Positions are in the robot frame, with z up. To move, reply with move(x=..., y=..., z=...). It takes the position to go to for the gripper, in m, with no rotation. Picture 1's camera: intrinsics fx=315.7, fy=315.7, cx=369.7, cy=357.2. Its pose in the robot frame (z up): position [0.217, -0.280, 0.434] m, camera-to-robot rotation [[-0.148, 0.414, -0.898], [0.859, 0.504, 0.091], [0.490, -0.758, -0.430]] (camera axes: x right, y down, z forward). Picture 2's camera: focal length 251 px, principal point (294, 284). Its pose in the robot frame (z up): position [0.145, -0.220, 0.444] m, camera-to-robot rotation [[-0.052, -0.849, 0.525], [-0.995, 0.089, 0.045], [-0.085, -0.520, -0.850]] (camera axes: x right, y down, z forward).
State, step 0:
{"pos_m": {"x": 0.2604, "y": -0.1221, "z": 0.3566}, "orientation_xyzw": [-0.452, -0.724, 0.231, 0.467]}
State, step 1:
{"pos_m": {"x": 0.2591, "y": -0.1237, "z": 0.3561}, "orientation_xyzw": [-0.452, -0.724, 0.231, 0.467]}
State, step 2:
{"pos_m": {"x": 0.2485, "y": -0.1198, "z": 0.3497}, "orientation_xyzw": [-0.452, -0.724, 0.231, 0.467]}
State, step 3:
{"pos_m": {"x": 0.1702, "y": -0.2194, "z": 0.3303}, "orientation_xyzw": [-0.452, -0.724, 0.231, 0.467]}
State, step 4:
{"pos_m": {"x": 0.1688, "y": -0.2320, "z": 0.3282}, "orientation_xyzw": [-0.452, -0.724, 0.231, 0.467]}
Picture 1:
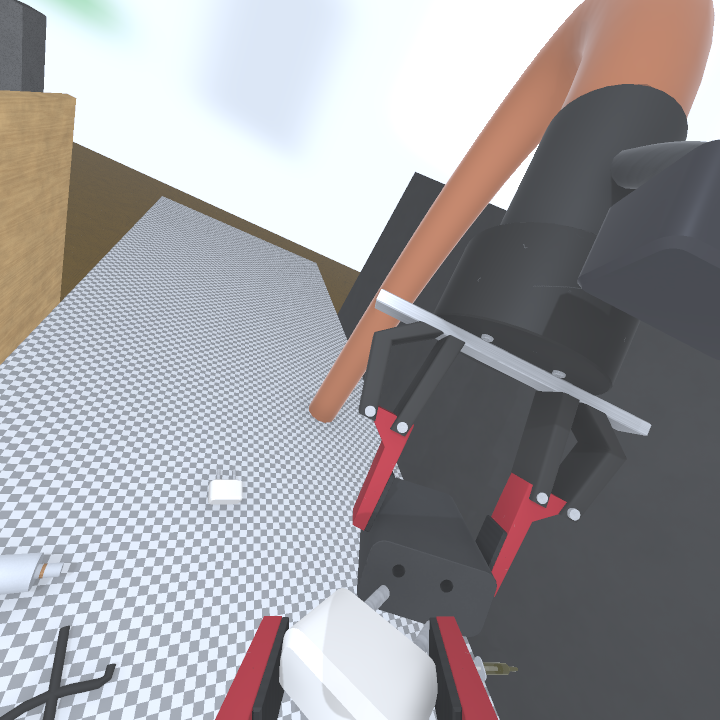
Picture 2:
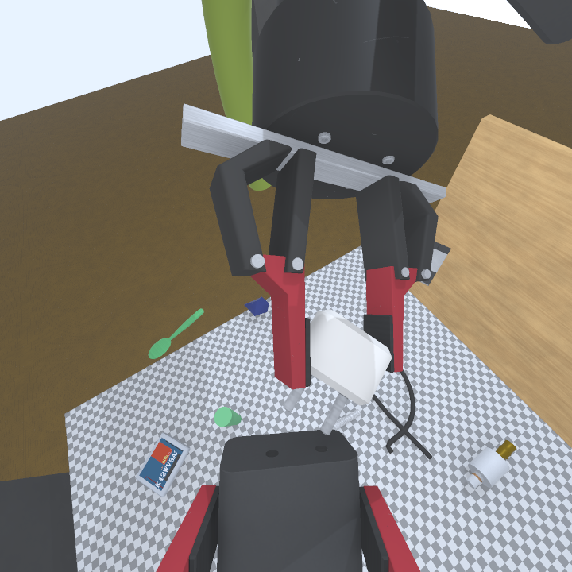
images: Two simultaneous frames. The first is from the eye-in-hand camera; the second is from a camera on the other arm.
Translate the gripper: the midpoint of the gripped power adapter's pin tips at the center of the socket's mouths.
move(x=0.1589, y=-0.2282, z=0.3319)
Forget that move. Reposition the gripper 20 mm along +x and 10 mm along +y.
move(x=0.1888, y=-0.2220, z=0.3282)
